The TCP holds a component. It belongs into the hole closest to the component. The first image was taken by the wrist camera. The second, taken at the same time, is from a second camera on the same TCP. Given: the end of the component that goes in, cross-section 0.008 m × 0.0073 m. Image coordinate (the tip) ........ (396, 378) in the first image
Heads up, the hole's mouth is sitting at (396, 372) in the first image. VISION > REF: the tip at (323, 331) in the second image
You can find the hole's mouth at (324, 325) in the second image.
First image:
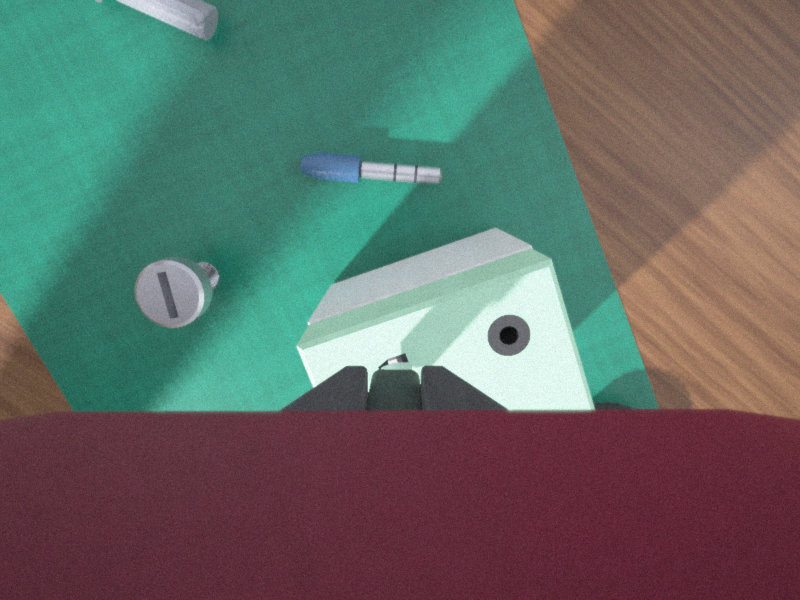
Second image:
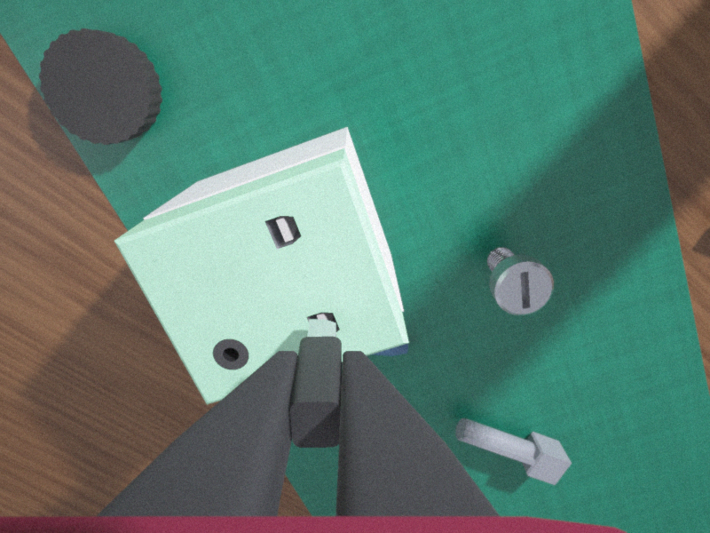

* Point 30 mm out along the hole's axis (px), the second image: (317, 388)
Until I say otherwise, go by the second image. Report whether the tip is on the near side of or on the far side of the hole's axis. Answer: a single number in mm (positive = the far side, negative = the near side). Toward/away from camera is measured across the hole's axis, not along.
0.0
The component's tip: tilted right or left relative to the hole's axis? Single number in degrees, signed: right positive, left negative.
-1.1
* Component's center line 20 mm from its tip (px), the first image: (394, 409)
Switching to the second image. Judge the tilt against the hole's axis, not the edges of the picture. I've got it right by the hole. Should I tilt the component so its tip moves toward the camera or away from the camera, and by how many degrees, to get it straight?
Tip away from the camera, 2.3°
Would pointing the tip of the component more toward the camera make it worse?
Yes
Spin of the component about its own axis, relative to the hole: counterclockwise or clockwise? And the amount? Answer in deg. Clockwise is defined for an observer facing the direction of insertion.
Clockwise, 19.3 degrees
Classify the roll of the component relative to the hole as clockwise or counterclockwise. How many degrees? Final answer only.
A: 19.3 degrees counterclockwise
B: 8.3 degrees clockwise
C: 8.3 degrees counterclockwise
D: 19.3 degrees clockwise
D
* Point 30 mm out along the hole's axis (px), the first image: (395, 427)
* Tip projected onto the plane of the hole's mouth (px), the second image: (323, 325)
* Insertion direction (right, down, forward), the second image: [-0.01, -0.37, 0.93]
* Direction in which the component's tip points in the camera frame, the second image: [-0.02, -0.41, 0.91]
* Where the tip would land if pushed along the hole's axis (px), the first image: (396, 372)
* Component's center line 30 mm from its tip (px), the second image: (317, 402)
